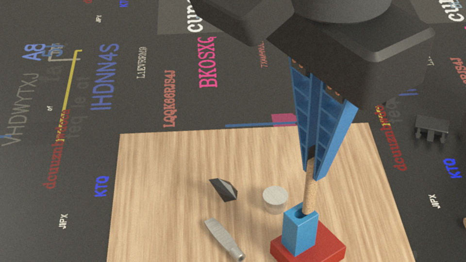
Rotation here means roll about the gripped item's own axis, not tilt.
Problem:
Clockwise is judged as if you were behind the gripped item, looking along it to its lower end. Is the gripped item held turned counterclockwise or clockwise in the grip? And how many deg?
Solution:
0.0 degrees
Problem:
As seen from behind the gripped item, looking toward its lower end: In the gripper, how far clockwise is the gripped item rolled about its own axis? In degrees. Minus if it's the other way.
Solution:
0.0
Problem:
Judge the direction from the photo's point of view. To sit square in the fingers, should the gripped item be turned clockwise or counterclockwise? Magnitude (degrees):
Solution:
0.0 degrees
